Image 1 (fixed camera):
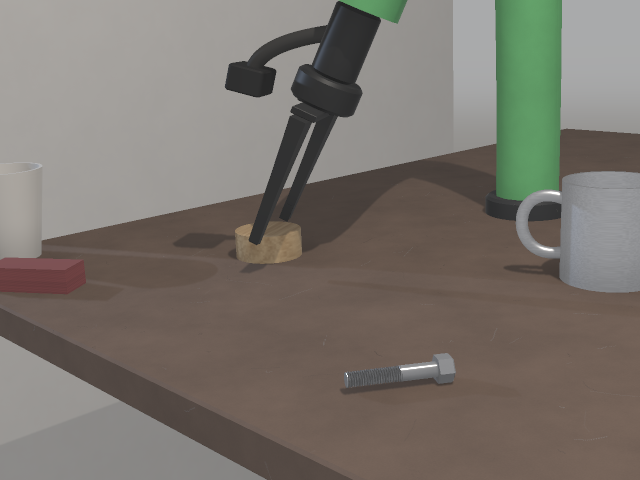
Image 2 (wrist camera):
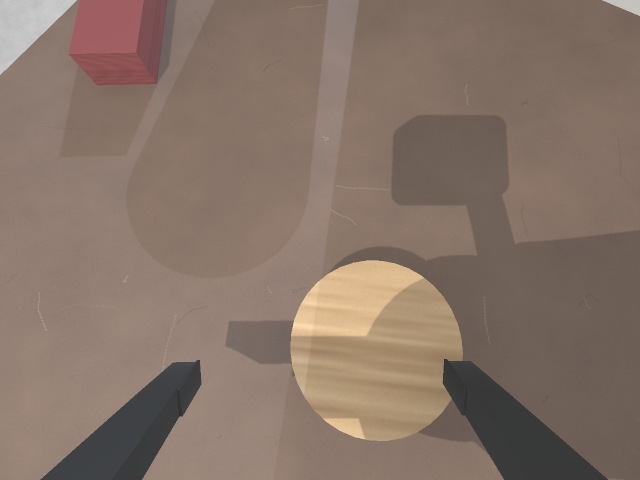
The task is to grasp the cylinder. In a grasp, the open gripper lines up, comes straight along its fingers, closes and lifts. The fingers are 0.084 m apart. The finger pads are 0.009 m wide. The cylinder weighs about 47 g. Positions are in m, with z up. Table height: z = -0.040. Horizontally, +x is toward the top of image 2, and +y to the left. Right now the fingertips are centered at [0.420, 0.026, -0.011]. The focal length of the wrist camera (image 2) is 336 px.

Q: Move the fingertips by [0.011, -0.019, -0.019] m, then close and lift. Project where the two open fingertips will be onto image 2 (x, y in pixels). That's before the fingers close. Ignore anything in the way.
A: [265, 336] and [470, 335]

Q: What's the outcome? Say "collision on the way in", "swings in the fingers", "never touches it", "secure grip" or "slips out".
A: secure grip
